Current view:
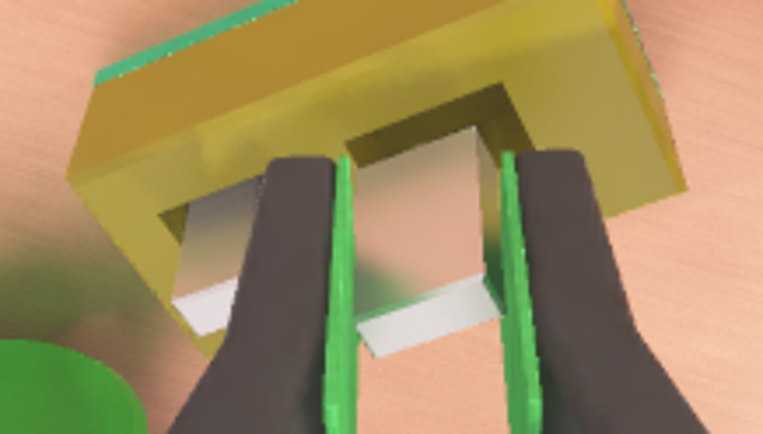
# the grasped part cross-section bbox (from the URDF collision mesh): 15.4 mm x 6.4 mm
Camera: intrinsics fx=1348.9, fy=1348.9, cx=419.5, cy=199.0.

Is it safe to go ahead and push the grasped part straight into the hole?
Yes. It's lined up and straight, so guide it straight in.
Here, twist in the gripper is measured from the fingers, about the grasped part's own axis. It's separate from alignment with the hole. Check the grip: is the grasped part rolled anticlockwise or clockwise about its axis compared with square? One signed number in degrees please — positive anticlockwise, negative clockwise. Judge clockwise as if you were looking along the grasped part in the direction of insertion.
23
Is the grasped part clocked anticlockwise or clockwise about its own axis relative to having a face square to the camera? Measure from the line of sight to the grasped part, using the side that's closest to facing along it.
Anticlockwise
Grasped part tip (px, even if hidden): (425, 165)
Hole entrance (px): (440, 148)
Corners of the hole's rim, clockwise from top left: (342, 142), (501, 81), (538, 154), (384, 211)
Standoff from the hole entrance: 4.5 mm
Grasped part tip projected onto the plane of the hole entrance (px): (425, 143)
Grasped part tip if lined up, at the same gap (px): (441, 170)
